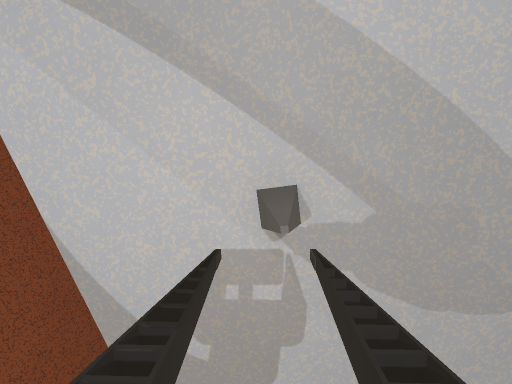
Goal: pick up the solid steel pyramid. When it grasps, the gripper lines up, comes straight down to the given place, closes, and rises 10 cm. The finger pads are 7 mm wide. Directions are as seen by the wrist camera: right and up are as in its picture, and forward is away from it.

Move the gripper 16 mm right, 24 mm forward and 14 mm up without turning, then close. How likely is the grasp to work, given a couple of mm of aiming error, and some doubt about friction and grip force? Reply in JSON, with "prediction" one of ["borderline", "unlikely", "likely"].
{"prediction": "borderline"}
